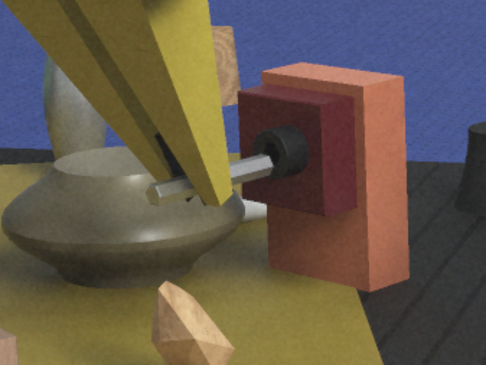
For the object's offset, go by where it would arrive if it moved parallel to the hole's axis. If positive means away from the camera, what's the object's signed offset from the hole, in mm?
-5.5 mm
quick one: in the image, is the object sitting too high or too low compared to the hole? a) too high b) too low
b
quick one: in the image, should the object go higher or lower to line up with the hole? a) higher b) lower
a
